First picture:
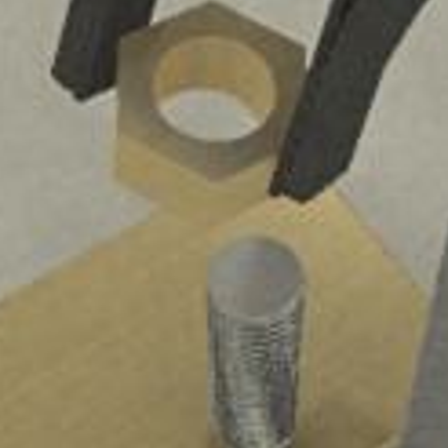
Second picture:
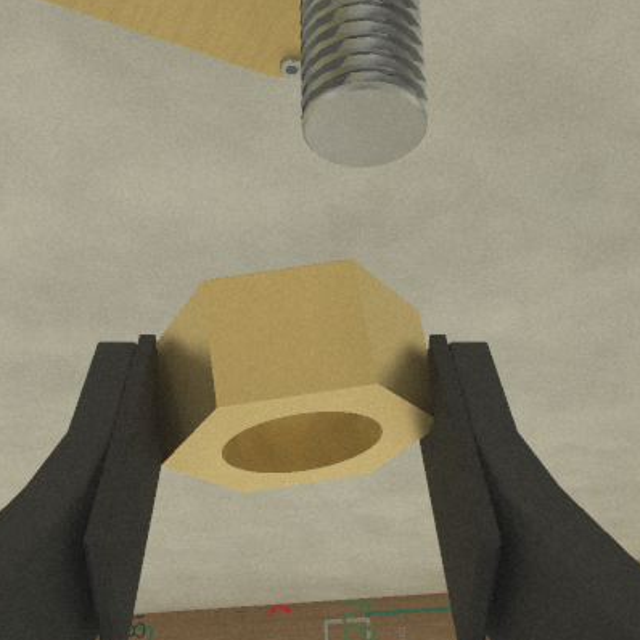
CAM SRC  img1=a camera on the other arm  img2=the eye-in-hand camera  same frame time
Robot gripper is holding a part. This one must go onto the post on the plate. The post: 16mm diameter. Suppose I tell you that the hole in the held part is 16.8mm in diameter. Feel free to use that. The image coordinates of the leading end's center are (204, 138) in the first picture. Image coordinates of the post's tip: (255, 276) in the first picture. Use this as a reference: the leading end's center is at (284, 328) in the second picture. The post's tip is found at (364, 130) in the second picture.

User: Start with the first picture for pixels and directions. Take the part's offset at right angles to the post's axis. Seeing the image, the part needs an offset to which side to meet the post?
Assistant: The right
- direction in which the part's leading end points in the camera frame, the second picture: [-0.14, -0.92, 0.37]

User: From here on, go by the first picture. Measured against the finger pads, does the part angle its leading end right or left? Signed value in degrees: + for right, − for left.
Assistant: -8
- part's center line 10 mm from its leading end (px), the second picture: (297, 412)
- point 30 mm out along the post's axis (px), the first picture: (257, 170)
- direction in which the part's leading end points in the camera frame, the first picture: [-0.19, 0.55, 0.81]
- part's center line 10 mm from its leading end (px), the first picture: (211, 101)

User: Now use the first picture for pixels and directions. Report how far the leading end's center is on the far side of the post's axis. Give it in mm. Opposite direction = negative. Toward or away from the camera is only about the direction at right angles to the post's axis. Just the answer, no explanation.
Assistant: 6.8

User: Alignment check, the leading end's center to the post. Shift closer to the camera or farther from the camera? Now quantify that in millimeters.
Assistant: closer, 6.8 mm
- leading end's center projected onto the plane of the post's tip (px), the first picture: (208, 239)

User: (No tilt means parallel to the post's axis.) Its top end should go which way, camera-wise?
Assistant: Away from the camera.
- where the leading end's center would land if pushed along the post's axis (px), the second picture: (284, 120)

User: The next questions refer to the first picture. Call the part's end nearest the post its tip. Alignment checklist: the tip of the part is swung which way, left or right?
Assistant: left
